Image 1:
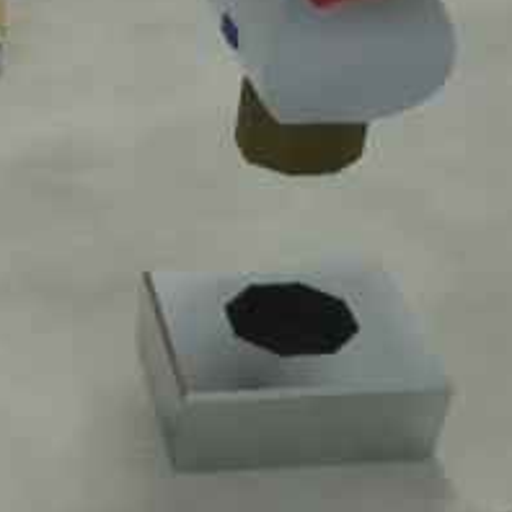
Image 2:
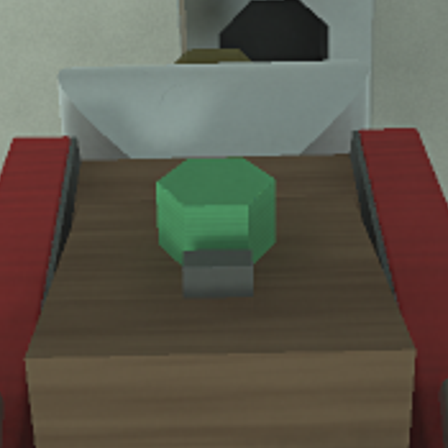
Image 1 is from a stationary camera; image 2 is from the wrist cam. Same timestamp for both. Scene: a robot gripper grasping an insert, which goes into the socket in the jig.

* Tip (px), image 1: (296, 152)
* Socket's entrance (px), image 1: (290, 318)
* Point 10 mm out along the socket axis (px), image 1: (299, 274)
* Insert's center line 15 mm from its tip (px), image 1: (310, 73)
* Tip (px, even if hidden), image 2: (213, 102)
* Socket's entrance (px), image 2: (274, 52)
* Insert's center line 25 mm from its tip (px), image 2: (215, 161)
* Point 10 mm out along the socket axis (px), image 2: (282, 68)
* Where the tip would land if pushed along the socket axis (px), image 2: (203, 53)
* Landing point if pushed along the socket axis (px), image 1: (274, 273)
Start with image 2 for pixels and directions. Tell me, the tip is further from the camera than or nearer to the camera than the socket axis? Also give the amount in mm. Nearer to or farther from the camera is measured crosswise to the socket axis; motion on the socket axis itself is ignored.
5.0 mm nearer
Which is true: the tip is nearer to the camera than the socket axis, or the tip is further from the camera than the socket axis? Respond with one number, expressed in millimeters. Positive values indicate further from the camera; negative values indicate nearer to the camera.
-5.0
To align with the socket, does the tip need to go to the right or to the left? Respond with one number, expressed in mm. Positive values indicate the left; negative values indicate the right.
-14.8
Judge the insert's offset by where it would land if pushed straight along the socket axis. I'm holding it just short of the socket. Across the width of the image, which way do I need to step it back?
To the right.
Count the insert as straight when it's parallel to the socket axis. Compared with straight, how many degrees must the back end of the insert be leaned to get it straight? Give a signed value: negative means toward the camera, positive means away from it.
+2.7°
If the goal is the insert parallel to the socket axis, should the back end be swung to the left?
No
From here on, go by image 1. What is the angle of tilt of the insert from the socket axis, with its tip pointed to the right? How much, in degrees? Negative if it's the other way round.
0.0
